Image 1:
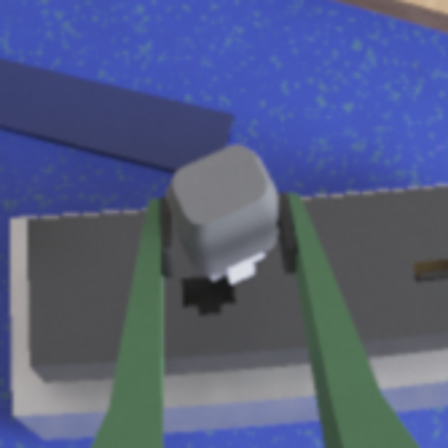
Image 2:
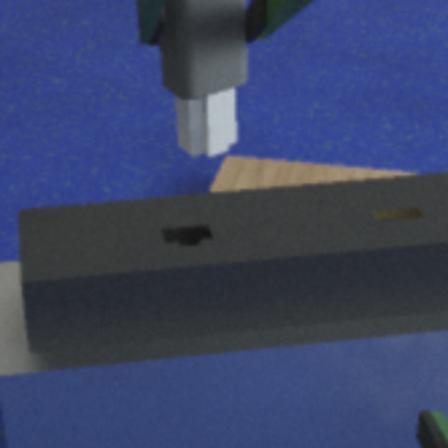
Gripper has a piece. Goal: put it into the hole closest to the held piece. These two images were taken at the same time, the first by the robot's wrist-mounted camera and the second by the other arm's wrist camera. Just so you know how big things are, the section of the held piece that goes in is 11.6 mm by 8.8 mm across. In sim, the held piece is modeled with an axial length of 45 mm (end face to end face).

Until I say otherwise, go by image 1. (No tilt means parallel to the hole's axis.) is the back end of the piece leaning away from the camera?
no
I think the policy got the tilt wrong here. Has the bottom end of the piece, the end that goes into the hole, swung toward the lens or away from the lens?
away
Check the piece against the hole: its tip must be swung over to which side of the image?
Left
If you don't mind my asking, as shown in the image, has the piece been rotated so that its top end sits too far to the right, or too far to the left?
Its top end sits 3° too far to the left.
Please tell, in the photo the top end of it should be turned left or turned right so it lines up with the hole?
right
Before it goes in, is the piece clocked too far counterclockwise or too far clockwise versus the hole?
counterclockwise
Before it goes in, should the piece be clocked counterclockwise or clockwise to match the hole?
clockwise
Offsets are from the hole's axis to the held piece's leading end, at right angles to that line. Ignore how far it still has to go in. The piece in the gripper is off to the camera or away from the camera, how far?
Away from the camera, 1.2 mm.
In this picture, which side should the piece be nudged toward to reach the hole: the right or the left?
It should be nudged toward the left.
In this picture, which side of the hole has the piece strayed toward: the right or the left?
It has strayed toward the right.
